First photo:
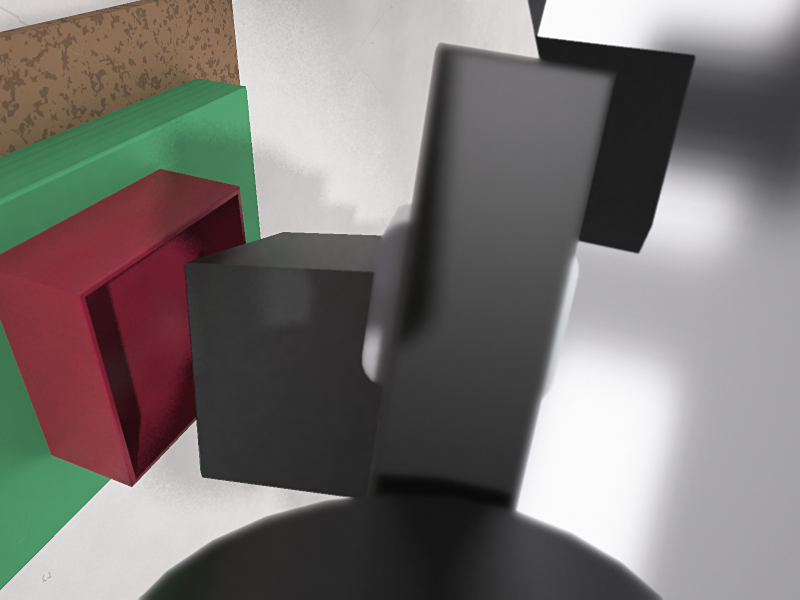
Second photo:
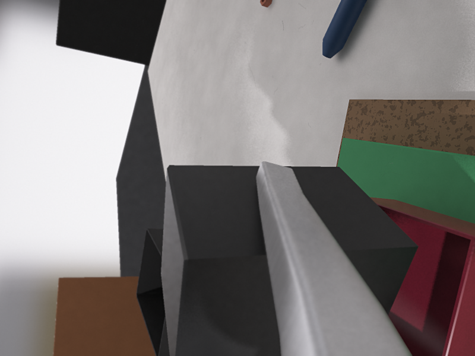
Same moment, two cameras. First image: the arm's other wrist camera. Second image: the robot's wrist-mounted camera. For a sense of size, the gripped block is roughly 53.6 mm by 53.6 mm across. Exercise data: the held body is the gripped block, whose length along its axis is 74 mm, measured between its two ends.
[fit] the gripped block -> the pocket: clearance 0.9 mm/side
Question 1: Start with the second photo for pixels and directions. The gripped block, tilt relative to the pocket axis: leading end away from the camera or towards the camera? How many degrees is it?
11° towards

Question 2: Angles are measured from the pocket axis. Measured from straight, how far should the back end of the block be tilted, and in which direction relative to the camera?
11°, toward the camera

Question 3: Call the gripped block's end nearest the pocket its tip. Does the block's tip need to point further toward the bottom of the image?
Yes

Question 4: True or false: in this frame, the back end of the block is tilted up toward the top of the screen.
False

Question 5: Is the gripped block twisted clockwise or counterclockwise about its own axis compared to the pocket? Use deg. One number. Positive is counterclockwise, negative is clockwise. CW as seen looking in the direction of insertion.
-19

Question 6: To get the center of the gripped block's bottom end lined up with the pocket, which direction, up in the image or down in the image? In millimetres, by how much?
10.8 mm down

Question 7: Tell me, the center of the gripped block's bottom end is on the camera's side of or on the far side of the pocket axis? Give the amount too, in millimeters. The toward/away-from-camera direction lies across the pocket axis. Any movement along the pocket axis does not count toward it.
6.4 mm to the far side

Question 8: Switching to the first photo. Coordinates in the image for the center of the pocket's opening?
(188, 331)

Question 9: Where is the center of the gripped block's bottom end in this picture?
(243, 341)

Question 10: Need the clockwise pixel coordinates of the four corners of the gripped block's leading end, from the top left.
(184, 265), (279, 235), (286, 395), (200, 471)

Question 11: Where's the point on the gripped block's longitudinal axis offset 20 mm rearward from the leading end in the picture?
(311, 347)

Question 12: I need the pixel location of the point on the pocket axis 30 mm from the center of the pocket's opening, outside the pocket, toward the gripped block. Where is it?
(289, 362)

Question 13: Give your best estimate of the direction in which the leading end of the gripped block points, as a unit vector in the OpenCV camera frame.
[-0.97, -0.06, 0.24]

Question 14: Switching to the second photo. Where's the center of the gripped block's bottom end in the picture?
(355, 256)

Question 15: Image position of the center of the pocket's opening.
(387, 284)

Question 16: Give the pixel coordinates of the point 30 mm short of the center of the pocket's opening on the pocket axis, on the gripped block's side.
(325, 286)

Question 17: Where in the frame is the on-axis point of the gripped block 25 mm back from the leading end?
(297, 260)

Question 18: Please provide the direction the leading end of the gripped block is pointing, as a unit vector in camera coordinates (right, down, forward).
[0.96, 0.00, 0.27]

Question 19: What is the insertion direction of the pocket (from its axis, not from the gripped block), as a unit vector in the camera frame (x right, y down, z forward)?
[0.90, 0.09, 0.43]

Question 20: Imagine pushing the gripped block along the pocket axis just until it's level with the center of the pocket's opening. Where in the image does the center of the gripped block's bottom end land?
(372, 257)

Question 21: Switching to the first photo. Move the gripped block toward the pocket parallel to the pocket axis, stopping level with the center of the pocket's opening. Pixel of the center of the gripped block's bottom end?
(215, 333)
